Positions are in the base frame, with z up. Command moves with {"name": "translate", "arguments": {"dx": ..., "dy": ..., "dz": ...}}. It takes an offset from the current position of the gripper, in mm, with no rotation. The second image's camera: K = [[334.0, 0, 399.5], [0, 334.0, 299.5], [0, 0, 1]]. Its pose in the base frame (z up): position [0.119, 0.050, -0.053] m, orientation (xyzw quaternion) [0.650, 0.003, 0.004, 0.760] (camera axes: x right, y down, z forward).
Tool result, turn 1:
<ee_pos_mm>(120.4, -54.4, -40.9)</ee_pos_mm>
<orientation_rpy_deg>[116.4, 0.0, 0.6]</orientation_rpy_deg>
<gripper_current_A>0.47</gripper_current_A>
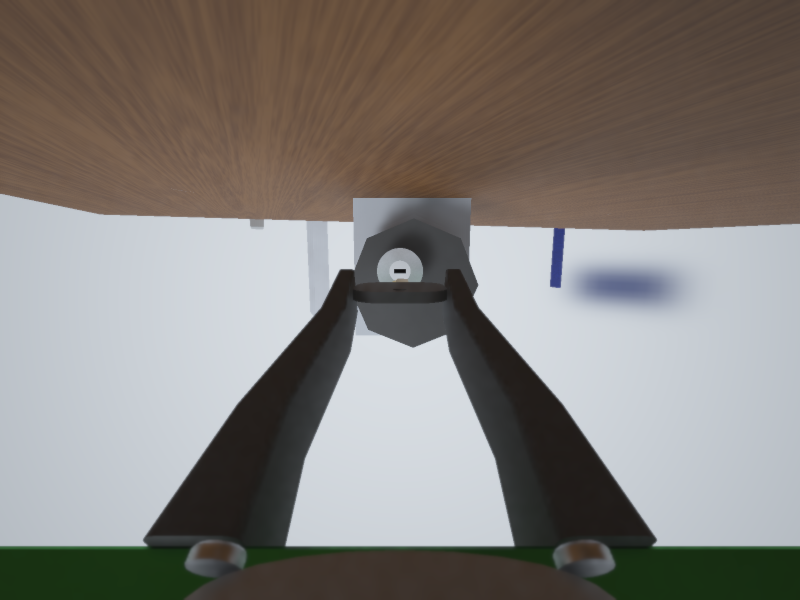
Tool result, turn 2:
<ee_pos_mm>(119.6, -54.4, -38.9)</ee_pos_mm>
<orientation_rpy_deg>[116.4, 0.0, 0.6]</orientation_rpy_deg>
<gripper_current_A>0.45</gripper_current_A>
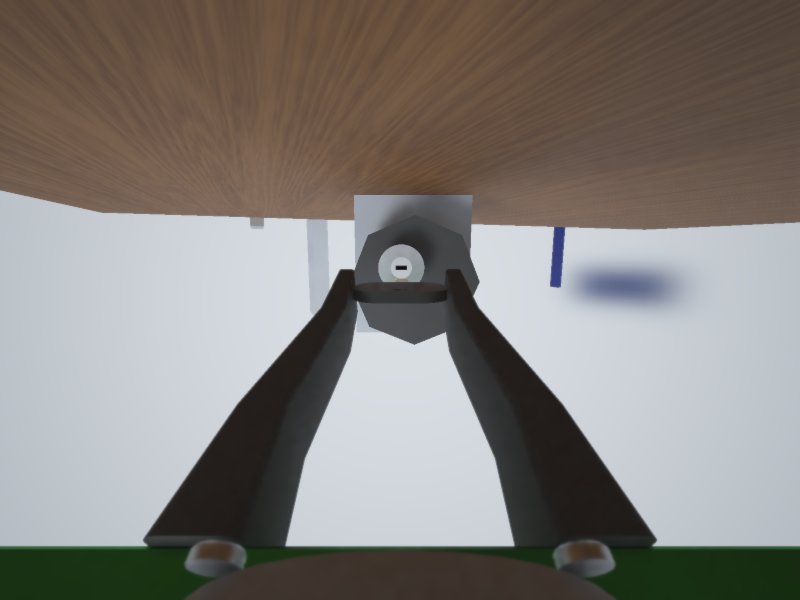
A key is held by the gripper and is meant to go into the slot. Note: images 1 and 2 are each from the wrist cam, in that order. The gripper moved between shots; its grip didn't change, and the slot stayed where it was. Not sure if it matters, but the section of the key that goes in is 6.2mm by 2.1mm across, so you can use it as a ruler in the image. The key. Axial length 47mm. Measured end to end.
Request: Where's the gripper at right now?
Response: (119.6, -54.4, -38.9)
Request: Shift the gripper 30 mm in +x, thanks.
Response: {"name": "translate", "arguments": {"dx": 30.0, "dy": 0.0, "dz": 0.0}}
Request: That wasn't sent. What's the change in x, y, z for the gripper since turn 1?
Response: (-0.8, 0.0, 2.0)
